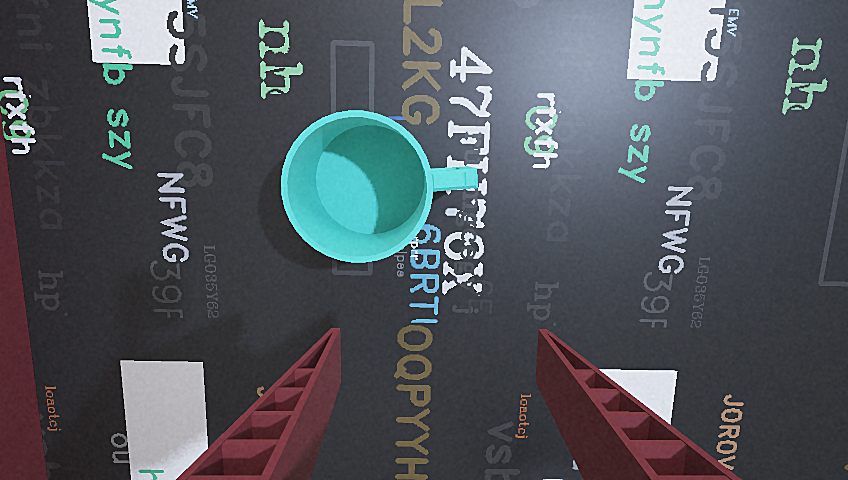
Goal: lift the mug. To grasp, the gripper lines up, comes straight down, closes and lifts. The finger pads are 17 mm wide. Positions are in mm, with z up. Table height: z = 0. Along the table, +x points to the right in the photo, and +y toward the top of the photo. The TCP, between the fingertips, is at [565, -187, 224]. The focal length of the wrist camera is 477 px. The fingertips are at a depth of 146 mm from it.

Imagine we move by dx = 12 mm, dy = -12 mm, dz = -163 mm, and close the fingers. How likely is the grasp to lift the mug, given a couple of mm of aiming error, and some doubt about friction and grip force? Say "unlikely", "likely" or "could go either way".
unlikely

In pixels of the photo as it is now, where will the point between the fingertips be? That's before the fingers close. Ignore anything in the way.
[445, 268]

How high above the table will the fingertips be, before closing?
61 mm
